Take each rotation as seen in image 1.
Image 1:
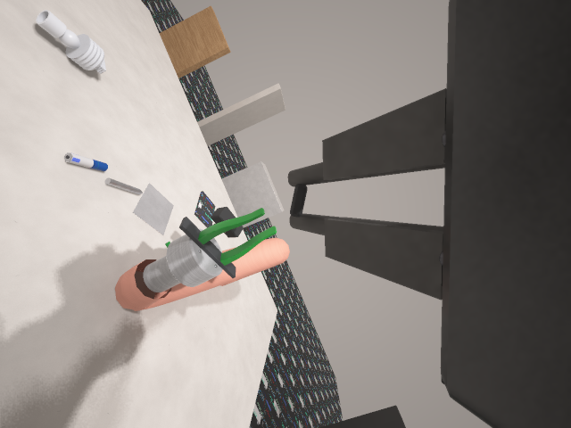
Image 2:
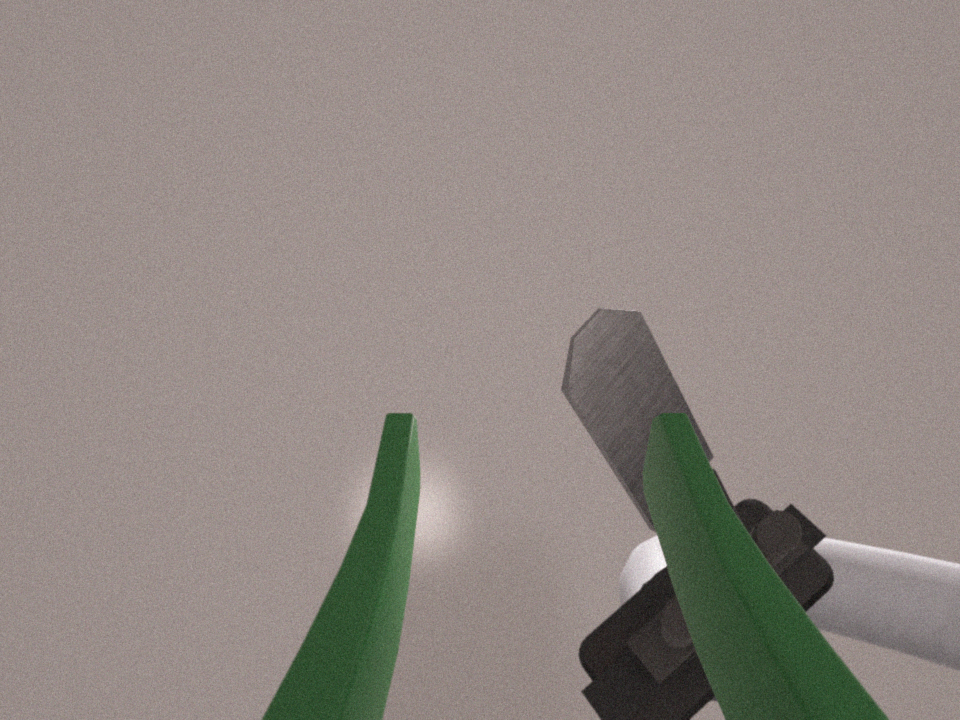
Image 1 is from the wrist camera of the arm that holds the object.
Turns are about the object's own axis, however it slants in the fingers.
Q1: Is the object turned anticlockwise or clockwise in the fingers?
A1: clockwise
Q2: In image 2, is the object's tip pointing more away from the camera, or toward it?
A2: toward
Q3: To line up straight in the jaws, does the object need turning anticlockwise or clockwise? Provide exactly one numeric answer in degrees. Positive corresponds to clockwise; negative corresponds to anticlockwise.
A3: -14
